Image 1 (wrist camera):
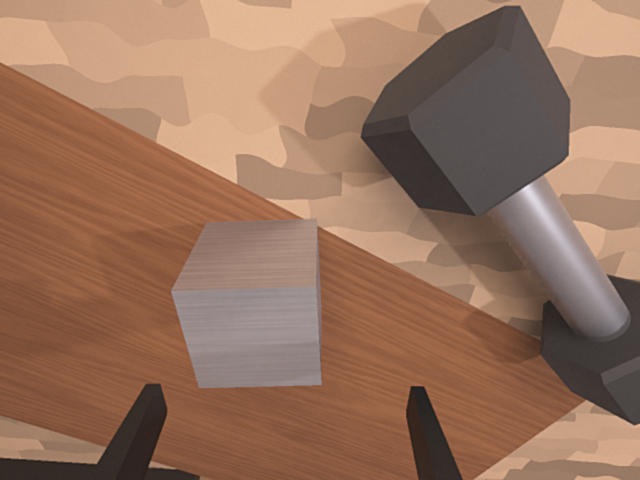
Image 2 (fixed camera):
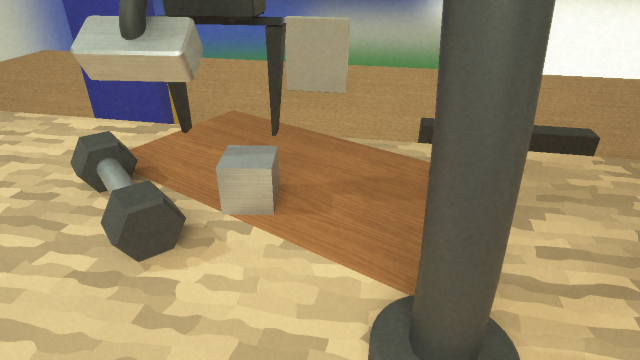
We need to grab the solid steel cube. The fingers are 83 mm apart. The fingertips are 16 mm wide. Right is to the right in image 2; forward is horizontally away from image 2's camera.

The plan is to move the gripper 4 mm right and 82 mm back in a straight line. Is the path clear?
Yes.
